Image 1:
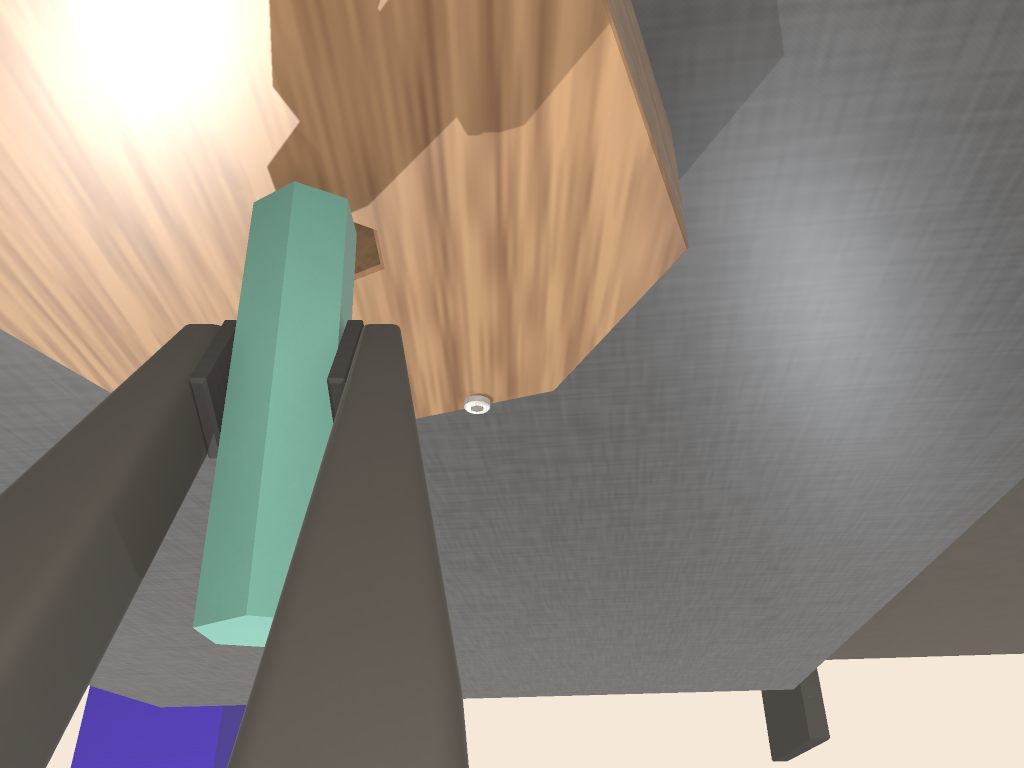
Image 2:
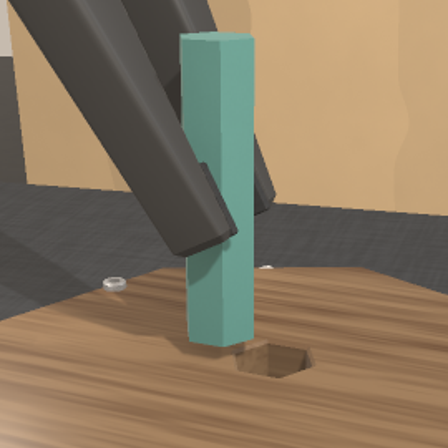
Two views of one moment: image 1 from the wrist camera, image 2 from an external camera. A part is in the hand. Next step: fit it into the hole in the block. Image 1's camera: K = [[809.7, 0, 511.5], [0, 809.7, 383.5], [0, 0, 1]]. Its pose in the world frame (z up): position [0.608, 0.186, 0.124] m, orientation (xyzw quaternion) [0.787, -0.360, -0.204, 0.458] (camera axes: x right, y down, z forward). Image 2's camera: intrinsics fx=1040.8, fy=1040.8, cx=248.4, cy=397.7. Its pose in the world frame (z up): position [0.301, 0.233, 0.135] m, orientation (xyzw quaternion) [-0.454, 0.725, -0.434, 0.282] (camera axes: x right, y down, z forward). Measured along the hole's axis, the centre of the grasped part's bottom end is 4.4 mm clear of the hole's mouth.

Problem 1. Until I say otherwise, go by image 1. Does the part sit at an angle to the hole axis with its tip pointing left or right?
left
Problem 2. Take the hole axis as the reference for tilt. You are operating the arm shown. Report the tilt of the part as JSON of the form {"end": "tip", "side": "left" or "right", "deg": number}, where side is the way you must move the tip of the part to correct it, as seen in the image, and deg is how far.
{"end": "tip", "side": "right", "deg": 2}
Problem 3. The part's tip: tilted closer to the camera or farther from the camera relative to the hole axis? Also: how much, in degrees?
1° farther
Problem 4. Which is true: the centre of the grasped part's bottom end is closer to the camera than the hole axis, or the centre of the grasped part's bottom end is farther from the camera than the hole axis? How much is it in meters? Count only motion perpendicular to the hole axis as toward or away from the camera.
0.0126 m closer
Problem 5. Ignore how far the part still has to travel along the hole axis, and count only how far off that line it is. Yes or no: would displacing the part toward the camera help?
No
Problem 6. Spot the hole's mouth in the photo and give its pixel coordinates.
[328, 250]
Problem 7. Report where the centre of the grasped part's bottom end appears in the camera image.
[306, 218]
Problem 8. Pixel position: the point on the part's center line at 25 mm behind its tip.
[294, 346]
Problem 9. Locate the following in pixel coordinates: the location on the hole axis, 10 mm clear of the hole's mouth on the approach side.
[322, 294]
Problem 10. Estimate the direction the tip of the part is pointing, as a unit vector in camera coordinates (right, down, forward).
[-0.05, -0.86, 0.50]
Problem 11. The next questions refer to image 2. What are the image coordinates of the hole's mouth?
[273, 358]
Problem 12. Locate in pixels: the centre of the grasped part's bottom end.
[219, 333]
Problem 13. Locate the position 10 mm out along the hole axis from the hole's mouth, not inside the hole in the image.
[272, 318]
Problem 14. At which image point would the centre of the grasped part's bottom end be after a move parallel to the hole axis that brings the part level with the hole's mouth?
[220, 350]
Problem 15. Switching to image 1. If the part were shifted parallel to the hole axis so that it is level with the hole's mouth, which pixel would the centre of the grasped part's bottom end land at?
[309, 198]
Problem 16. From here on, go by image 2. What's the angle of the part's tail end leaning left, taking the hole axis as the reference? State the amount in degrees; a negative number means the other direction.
-1
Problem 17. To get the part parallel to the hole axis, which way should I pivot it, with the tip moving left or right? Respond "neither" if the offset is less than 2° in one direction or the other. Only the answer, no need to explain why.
neither
